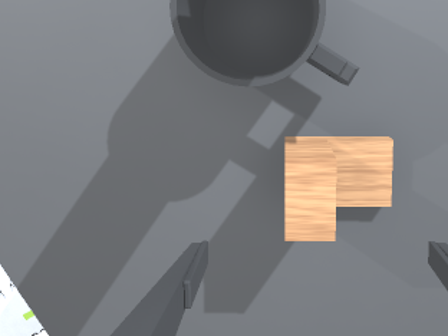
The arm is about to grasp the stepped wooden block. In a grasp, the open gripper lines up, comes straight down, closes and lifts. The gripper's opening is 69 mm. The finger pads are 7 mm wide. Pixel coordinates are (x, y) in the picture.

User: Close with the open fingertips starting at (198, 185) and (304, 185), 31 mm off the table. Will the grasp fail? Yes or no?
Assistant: Yes
